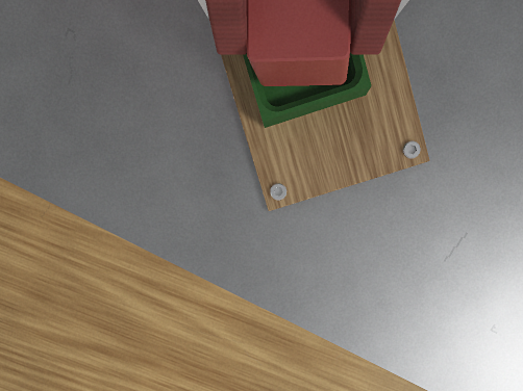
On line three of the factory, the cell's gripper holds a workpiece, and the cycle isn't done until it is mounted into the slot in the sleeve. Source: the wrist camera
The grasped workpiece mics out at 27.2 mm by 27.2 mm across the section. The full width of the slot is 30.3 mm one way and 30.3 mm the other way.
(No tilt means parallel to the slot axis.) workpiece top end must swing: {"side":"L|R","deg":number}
{"side":"R","deg":4}

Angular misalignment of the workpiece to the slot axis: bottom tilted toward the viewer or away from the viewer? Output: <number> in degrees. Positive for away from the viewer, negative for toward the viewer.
0

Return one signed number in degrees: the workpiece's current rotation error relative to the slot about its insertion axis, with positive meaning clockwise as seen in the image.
17

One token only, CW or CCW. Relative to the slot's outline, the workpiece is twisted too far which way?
CW

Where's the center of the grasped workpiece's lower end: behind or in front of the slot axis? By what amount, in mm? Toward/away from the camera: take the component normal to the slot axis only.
0 mm

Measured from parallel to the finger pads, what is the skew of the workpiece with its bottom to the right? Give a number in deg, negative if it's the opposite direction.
5
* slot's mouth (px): [300, 46]
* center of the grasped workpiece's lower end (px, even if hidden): [303, 39]
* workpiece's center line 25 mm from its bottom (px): [298, 8]
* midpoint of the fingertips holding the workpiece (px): [298, 24]
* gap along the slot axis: 7 mm
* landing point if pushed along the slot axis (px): [302, 46]
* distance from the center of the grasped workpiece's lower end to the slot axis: 1 mm
